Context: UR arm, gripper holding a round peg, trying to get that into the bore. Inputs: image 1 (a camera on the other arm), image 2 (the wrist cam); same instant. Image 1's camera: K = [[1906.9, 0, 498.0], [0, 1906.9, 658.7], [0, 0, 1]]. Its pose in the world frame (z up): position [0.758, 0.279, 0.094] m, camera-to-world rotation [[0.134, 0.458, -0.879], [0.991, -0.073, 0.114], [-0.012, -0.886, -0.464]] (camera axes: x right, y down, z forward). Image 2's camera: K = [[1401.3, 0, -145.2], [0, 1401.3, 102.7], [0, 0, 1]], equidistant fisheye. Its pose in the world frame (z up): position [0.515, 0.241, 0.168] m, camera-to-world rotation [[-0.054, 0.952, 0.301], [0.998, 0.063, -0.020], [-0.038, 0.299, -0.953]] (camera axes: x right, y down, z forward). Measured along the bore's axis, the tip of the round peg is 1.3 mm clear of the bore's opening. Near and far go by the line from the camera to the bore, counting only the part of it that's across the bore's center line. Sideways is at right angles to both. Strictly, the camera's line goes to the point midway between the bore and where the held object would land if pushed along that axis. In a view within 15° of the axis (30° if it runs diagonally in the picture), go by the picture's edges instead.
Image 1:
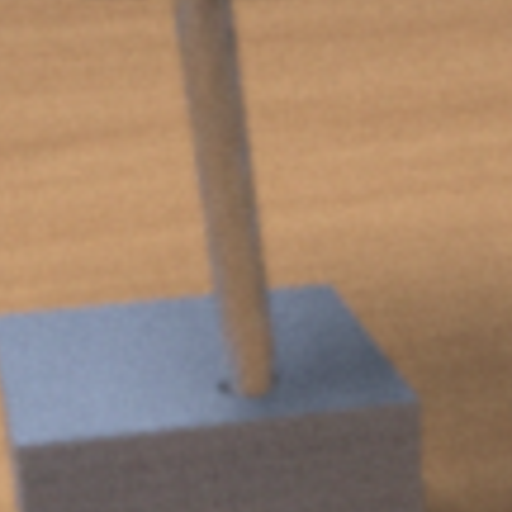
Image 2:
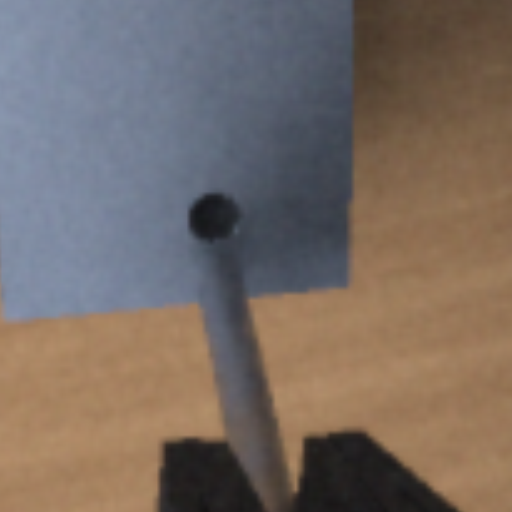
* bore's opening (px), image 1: (246, 384)
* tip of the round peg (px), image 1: (254, 389)
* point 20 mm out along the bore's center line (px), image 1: (231, 189)
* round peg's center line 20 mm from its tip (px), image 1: (228, 200)
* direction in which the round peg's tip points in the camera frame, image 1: [0.04, 0.80, 0.60]
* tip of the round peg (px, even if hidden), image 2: (216, 269)
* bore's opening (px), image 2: (214, 218)
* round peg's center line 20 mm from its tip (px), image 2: (240, 378)
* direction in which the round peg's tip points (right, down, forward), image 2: [0.10, -0.44, 0.89]
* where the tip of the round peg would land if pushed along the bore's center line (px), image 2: (214, 264)
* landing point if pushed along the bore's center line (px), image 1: (255, 402)

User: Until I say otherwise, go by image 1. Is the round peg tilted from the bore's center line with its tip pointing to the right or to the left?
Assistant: right

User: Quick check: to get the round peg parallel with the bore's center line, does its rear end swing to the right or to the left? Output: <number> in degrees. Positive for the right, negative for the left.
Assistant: 3

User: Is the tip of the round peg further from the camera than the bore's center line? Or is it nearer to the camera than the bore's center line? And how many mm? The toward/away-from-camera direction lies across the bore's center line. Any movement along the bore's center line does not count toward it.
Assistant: 5.5 mm nearer

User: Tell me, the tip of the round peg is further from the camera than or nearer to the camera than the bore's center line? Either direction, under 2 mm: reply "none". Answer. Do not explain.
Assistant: nearer

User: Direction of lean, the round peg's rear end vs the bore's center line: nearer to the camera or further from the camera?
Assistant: nearer

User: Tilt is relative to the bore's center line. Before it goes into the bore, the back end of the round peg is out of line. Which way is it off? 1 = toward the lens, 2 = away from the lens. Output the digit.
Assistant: 1

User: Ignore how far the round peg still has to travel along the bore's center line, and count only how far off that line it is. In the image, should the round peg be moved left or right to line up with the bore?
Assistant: Left
